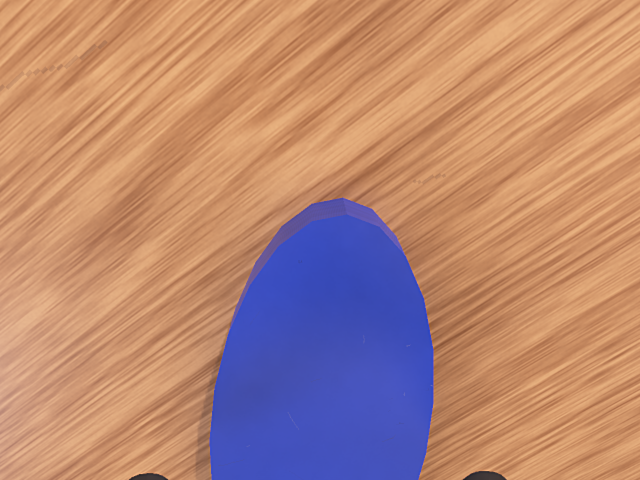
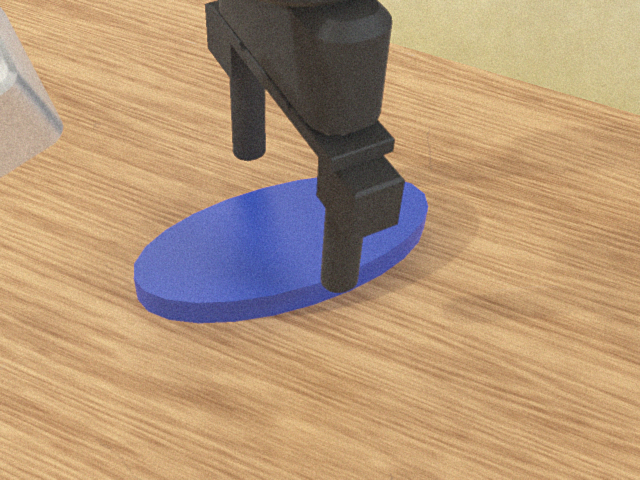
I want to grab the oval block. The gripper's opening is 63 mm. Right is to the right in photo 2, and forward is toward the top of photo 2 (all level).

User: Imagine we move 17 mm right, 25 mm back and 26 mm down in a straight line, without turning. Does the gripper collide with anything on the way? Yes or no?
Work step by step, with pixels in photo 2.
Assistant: Path of the gripper's tip: (291, 213) to (331, 308)
Height above the table: 24 mm to -2 mm
After 18 mm, a finger hits the oval block at (277, 196).
Answer: Yes
